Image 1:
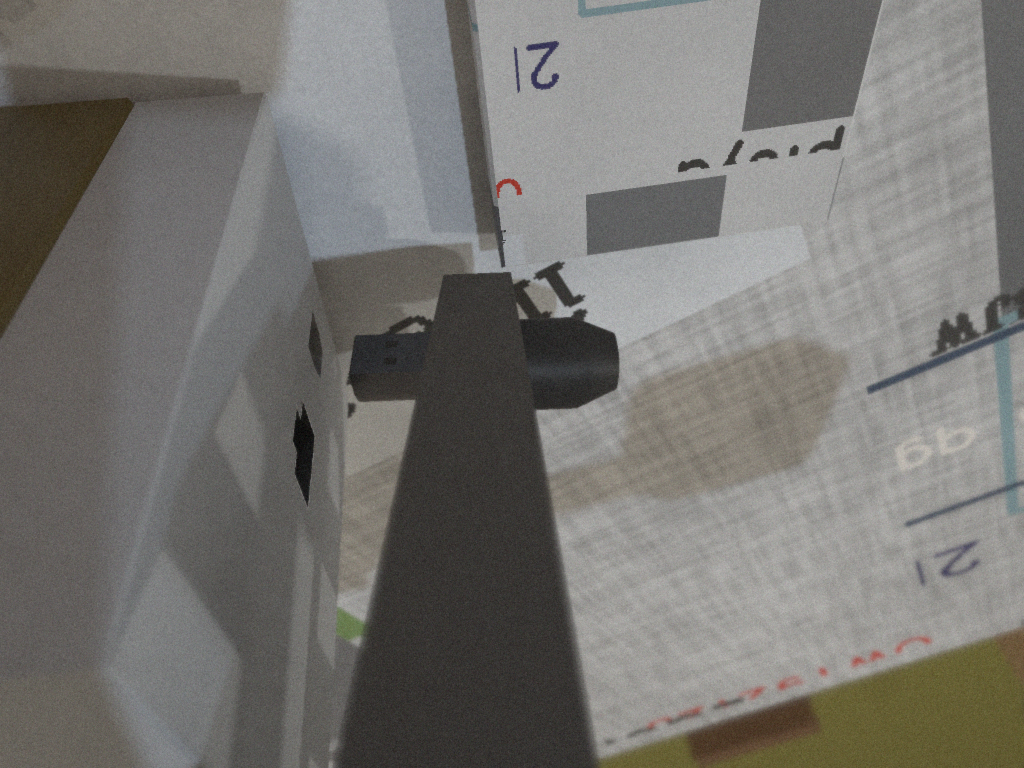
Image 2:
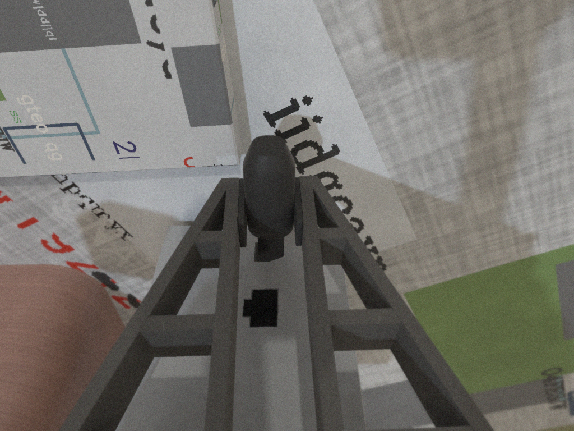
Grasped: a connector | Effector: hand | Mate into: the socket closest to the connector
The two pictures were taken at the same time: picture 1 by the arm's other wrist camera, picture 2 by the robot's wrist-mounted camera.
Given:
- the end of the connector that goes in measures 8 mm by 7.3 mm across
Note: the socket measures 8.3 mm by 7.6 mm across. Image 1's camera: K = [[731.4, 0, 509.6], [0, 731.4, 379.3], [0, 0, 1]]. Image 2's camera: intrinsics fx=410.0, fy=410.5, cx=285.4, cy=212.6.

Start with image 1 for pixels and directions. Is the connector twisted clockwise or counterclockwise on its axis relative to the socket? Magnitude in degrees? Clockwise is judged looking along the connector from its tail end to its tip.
Counterclockwise, 2.1 degrees
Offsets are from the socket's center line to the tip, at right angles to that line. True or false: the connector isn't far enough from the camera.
True
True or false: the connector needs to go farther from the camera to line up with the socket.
True
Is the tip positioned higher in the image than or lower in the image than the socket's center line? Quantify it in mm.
Lower, 4 mm
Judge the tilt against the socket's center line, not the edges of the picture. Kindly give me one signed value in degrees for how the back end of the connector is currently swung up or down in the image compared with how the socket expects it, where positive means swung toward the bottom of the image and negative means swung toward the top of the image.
+3.6°
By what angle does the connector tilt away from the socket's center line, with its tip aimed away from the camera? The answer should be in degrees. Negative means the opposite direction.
2.9
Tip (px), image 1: (355, 371)
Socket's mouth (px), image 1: (316, 346)
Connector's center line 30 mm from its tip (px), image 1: (557, 363)
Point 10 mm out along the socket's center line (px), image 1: (382, 340)
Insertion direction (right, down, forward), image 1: [-0.99, 0.11, -0.06]
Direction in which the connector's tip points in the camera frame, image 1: [-1.00, 0.04, -0.01]
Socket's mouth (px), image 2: (266, 251)
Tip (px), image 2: (271, 249)
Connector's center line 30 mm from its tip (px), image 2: (269, 173)
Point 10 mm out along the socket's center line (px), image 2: (265, 229)
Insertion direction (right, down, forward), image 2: [0.01, 0.74, 0.67]
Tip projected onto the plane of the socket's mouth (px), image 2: (272, 262)
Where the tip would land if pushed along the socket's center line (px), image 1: (316, 375)
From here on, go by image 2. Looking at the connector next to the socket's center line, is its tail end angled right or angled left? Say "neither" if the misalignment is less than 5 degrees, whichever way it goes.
neither
